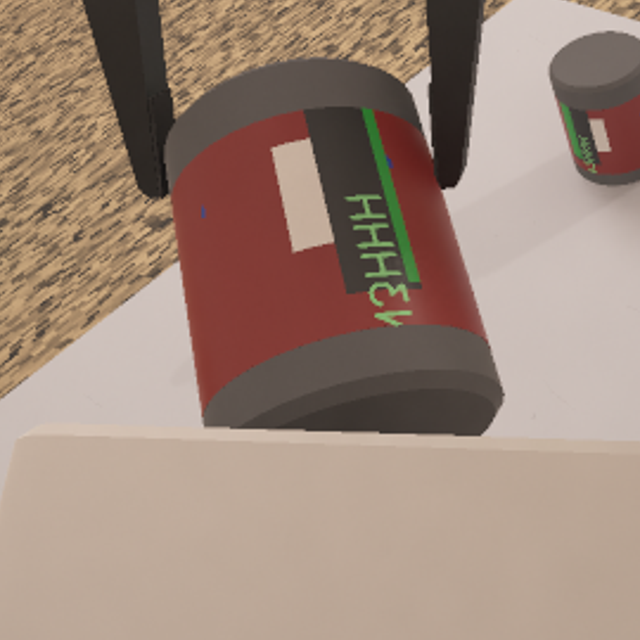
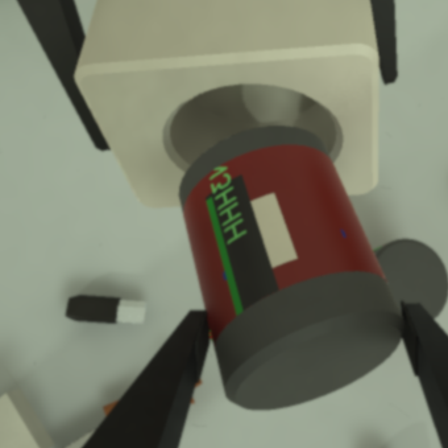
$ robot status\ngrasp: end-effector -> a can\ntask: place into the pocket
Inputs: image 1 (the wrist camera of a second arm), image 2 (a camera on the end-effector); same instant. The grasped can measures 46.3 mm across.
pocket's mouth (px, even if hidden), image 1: (355, 503)
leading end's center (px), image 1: (362, 447)
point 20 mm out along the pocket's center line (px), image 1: (365, 370)
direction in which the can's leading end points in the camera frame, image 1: [0.23, 0.79, -0.56]
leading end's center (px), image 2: (253, 172)
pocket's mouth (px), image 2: (253, 143)
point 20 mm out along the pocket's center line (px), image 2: (251, 200)
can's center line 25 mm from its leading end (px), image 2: (278, 244)
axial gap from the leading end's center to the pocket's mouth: 9.0 mm
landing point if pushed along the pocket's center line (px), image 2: (254, 148)
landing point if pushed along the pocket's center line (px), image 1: (358, 508)
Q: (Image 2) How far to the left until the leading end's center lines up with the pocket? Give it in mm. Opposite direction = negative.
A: 0.4
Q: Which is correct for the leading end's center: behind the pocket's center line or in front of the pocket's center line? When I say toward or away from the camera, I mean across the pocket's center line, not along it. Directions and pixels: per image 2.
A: behind
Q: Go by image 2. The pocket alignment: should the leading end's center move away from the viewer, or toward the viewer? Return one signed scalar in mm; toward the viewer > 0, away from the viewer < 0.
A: 2.7
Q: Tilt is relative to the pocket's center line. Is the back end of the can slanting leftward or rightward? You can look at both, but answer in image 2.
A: It slants rightward.
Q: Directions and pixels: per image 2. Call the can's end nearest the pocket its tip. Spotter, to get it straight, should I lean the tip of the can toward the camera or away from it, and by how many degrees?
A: Toward the camera, 3°
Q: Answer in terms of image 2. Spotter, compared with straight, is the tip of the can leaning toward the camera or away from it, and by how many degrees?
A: Away from the camera, 3°
